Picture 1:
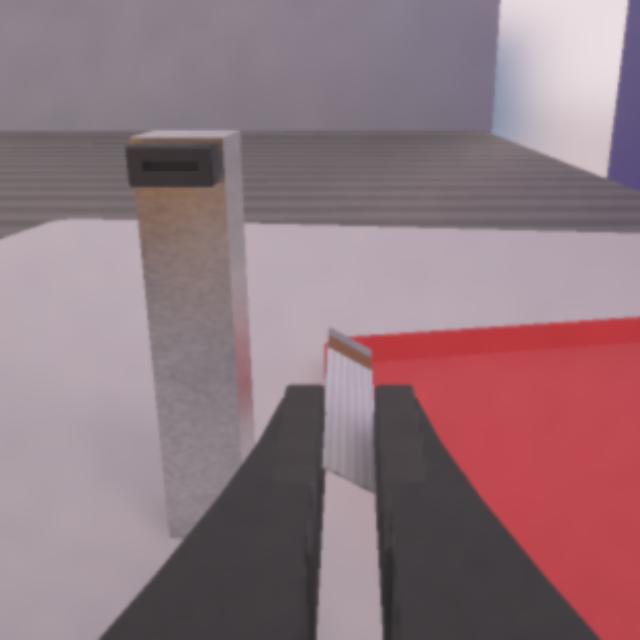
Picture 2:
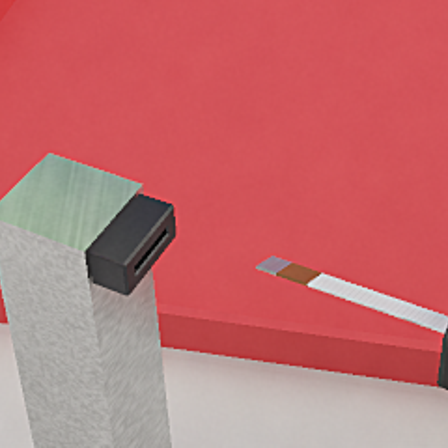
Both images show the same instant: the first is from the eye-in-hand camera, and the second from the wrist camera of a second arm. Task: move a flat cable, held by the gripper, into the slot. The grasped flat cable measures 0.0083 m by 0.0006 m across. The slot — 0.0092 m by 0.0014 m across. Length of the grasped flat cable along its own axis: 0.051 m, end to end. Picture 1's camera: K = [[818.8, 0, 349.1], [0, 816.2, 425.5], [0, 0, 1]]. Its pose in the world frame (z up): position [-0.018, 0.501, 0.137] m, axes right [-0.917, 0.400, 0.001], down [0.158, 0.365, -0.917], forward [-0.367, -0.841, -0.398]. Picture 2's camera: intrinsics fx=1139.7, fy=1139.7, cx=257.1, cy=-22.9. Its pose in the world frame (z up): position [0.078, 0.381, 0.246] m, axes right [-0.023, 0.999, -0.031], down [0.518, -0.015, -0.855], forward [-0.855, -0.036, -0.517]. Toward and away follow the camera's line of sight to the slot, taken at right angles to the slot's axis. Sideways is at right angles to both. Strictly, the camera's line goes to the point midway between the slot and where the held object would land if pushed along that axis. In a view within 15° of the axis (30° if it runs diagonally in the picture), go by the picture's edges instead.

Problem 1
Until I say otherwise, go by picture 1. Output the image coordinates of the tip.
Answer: [349, 339]
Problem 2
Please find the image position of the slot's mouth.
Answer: [169, 167]
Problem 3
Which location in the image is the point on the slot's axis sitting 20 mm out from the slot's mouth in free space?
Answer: [135, 181]
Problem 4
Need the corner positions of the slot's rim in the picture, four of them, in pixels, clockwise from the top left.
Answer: [141, 162], [196, 162], [196, 171], [142, 171]
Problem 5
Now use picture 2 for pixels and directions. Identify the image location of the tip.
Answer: [264, 262]
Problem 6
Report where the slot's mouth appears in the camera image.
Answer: [152, 250]
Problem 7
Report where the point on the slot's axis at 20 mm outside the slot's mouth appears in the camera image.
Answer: [270, 292]
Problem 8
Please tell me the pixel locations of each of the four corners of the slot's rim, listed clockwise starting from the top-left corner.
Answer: [167, 227], [168, 234], [136, 273], [135, 266]
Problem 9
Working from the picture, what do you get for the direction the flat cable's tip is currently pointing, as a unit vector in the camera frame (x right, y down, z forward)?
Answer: [-0.91, -0.23, 0.35]
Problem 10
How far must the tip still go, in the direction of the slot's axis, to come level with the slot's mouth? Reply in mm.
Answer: 2.7 mm
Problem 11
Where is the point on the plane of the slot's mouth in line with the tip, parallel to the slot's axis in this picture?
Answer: [251, 257]
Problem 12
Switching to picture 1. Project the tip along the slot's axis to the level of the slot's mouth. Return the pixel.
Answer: [350, 335]
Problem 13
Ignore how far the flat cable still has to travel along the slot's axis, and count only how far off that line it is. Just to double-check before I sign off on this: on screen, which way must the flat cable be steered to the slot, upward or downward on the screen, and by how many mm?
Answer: Upward, 28.9 mm
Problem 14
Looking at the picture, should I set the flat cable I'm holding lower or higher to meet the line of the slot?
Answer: higher
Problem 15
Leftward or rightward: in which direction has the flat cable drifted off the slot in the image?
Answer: Rightward
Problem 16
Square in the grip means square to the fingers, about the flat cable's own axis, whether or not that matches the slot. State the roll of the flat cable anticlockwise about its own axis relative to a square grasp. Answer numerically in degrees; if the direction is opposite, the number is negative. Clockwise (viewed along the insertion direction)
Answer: -30
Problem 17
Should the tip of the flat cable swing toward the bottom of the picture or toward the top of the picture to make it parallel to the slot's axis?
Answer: Down
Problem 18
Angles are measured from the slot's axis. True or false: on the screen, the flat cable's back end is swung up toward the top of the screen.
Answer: False
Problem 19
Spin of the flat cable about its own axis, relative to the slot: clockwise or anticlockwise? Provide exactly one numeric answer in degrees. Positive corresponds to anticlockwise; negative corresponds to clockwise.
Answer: -30
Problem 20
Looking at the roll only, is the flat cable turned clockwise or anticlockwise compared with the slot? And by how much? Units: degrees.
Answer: 30° clockwise
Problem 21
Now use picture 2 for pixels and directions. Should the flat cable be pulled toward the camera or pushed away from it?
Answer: pulled
